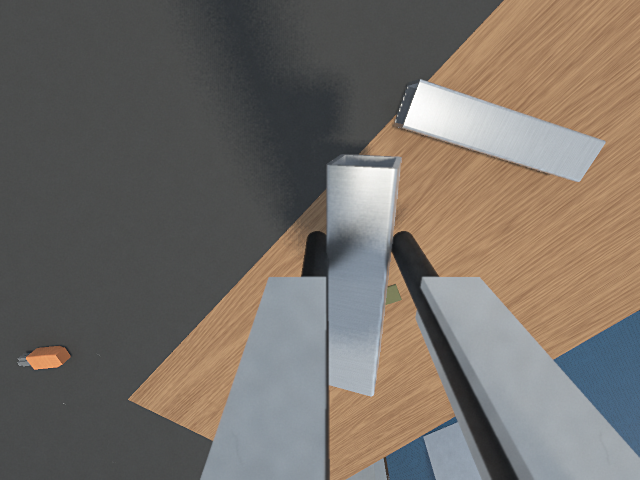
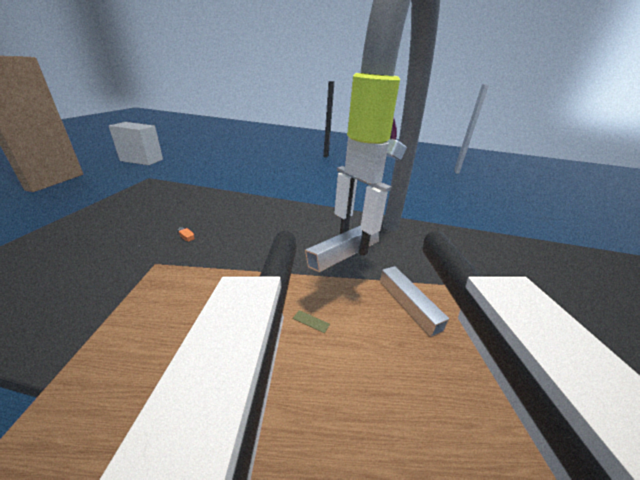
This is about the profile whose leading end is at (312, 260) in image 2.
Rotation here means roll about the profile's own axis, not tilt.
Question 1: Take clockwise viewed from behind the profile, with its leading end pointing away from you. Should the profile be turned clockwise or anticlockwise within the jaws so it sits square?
Anticlockwise
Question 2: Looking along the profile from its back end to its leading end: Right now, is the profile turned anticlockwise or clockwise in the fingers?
Clockwise
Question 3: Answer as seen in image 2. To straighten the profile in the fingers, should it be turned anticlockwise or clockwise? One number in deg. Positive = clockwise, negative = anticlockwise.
17
